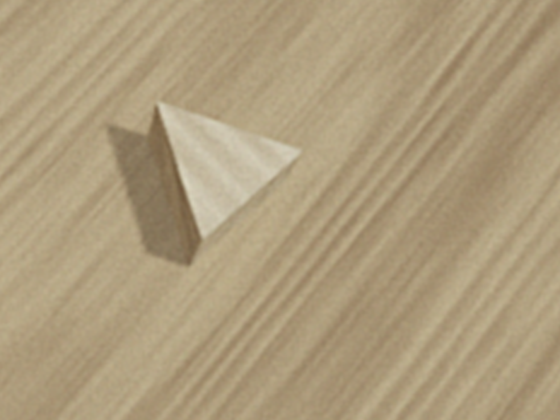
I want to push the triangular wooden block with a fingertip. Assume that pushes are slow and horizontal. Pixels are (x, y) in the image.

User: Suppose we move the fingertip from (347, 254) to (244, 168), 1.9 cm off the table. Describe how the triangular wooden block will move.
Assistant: It slides, and turns counterclockwise by about 25° (seen from above).
